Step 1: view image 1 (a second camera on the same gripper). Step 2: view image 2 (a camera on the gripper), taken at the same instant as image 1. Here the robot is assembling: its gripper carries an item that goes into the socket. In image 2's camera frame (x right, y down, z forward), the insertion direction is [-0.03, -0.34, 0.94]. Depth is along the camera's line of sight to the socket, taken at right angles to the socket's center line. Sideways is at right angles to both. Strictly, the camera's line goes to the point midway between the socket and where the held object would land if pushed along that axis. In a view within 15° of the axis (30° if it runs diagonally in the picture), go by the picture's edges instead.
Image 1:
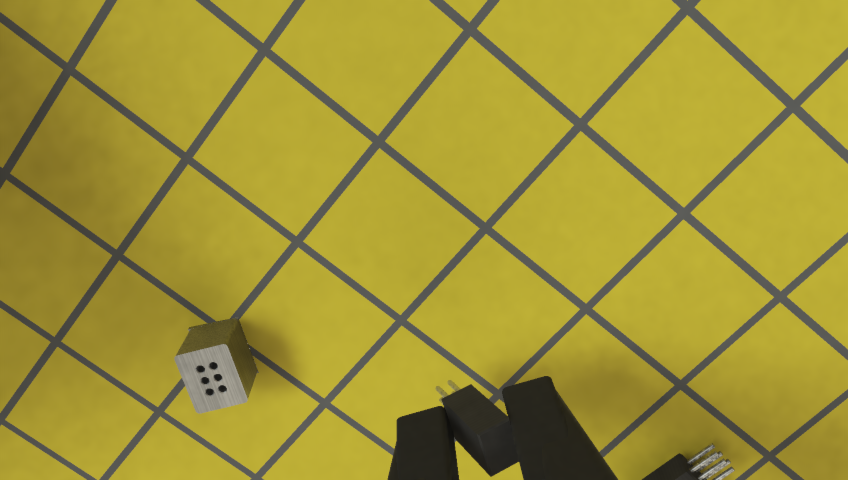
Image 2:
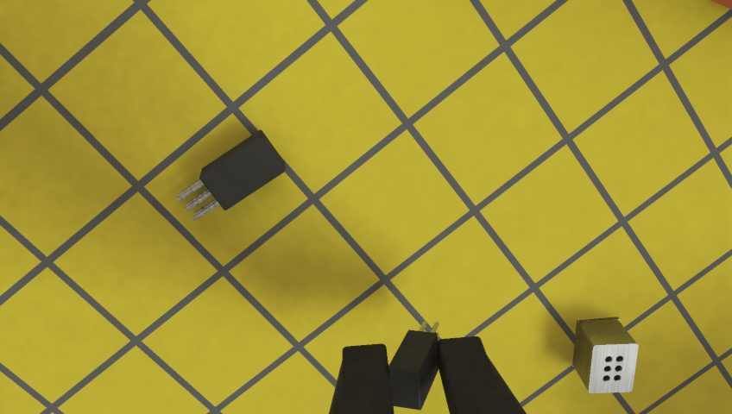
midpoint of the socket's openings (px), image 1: (211, 379)
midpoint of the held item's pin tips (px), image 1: (447, 396)
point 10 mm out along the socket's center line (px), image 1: (199, 407)
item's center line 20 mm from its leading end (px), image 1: (497, 444)
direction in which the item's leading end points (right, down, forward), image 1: [-0.38, -0.23, 0.90]
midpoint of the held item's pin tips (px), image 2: (431, 333)
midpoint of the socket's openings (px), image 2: (613, 368)
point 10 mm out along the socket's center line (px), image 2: (630, 394)
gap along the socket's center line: 4 mm
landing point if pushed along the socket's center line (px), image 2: (429, 325)
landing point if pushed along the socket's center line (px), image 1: (446, 386)

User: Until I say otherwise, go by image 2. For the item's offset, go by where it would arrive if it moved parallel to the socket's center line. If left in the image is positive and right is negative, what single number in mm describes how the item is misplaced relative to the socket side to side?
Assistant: +33 mm

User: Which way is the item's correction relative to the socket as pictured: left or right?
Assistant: Right

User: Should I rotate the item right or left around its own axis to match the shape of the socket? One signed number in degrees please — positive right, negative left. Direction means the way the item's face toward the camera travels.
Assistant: 2.7

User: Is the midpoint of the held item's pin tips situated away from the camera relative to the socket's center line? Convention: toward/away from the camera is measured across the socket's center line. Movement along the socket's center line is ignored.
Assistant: no
